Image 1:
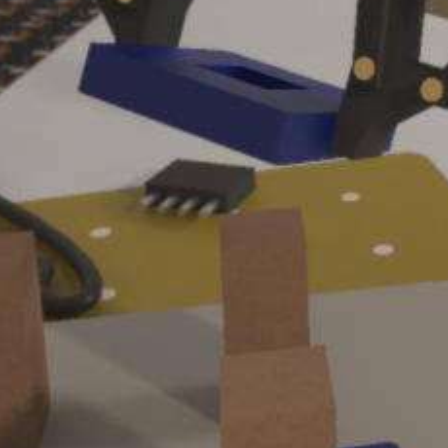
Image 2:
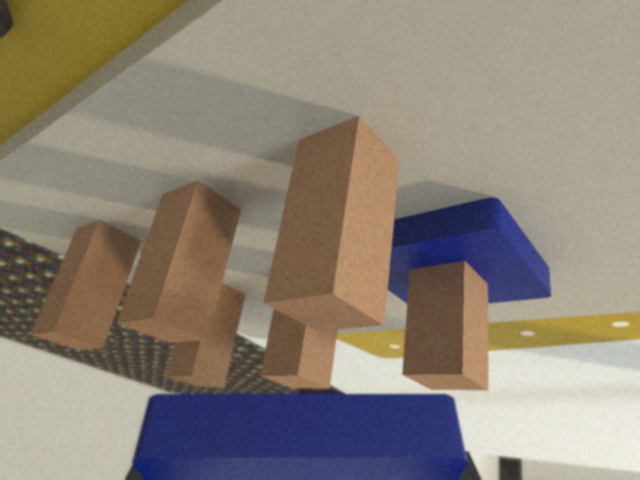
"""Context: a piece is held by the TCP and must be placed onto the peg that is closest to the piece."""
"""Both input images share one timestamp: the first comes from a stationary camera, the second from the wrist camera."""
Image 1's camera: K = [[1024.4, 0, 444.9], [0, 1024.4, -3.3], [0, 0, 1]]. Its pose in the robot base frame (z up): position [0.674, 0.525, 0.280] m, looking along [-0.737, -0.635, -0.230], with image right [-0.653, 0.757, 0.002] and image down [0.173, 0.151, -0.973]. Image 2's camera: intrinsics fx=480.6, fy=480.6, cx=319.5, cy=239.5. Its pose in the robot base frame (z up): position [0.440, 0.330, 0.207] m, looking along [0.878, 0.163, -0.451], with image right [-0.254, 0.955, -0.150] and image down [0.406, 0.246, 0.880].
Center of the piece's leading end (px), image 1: (242, 122)
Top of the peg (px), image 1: (261, 227)
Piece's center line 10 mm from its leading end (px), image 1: (254, 78)
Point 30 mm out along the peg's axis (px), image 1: (256, 103)
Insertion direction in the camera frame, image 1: [0.00, 0.97, 0.23]
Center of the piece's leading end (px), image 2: (304, 452)
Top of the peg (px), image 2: (323, 314)
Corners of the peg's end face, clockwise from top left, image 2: (263, 303), (332, 293), (384, 325), (316, 330)
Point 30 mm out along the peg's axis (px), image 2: (300, 465)
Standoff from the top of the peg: 27.3 mm
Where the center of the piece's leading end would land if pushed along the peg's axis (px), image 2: (324, 322)
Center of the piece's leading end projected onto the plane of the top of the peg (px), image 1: (247, 237)
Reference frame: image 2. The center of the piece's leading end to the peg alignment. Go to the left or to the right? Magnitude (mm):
0.4 mm left
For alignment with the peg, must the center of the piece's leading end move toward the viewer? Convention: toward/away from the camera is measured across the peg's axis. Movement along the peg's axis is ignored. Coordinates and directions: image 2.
Yes
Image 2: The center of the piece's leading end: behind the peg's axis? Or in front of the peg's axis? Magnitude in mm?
5.5 mm behind
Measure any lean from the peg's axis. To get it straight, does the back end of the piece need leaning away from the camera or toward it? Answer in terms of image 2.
Away from the camera
